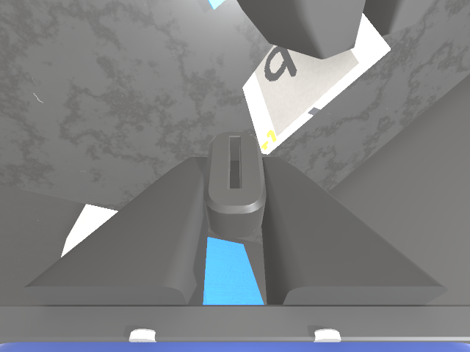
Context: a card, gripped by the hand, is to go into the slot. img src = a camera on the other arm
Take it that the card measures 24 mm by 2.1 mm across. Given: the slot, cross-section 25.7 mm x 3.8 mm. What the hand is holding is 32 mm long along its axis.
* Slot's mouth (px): (234, 159)
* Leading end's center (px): (253, 118)
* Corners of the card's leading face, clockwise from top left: (242, 88), (247, 90), (267, 154), (261, 153)
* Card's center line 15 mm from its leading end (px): (291, 77)
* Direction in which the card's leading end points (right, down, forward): [-0.52, 0.47, 0.71]
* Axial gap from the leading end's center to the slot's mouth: 16.8 mm
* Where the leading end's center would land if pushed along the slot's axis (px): (250, 161)
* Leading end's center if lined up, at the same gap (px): (234, 116)

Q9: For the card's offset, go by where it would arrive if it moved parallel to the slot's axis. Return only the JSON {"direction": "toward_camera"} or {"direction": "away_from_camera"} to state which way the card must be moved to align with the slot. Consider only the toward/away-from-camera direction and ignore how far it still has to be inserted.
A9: {"direction": "away_from_camera"}

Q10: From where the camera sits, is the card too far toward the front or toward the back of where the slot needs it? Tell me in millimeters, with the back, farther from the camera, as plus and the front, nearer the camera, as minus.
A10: -1.0 mm

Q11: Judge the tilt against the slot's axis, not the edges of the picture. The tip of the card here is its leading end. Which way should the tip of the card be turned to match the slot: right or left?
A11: Right

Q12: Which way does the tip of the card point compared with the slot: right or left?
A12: Left

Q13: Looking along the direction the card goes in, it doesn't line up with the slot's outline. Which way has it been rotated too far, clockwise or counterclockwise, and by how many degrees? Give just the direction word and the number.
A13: counterclockwise 16

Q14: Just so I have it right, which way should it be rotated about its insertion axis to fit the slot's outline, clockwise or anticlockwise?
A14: Clockwise

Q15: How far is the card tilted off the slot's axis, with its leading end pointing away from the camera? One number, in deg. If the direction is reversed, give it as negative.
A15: +8

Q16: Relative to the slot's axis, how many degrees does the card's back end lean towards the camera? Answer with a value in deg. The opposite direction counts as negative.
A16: +8
